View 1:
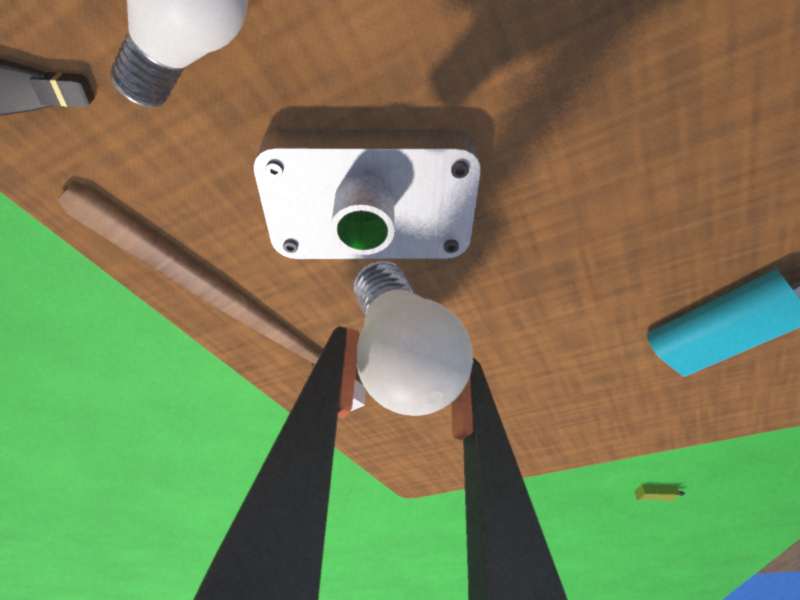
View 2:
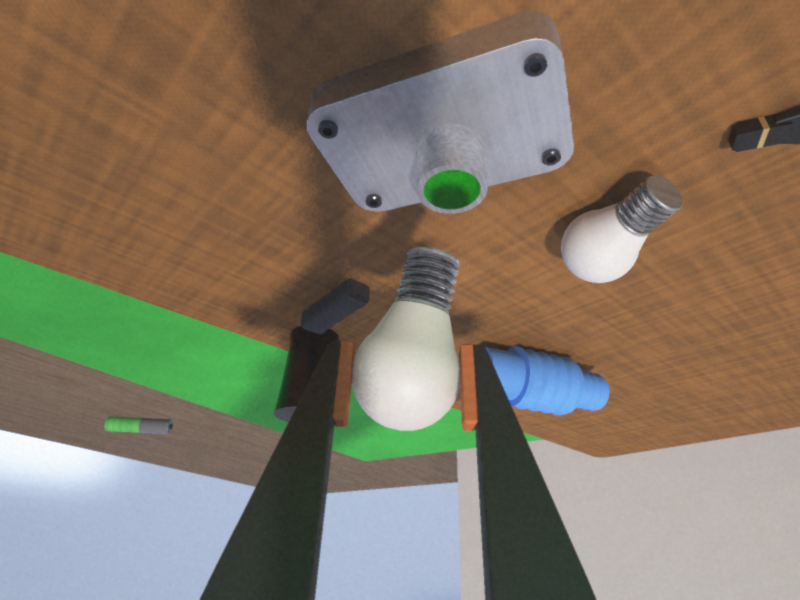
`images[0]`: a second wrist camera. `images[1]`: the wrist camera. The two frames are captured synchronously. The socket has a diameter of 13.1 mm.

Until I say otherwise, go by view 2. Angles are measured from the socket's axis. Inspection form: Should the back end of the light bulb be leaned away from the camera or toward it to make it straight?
The back end should be leaned 15° toward the camera.
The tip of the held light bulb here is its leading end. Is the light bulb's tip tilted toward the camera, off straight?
Yes.
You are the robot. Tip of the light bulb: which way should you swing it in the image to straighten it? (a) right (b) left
b
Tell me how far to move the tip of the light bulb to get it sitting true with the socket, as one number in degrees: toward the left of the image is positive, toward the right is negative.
13°
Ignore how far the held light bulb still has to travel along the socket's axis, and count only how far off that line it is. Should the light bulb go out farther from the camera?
No
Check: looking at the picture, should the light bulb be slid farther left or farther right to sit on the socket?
Farther right
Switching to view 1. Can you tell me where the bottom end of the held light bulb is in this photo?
(378, 281)
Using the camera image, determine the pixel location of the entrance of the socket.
(362, 231)
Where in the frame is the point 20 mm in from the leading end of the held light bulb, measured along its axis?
(405, 337)
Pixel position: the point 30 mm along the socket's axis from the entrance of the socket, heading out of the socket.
(356, 322)
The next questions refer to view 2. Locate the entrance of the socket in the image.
(451, 190)
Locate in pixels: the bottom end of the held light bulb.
(434, 257)
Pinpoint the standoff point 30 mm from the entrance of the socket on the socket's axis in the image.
(455, 303)
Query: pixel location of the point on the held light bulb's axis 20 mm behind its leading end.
(412, 347)
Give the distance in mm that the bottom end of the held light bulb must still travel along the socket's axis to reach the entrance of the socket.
17.8 mm
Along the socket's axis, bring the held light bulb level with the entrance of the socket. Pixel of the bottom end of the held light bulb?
(433, 194)
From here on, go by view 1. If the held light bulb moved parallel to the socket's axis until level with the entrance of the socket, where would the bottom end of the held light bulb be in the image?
(379, 231)
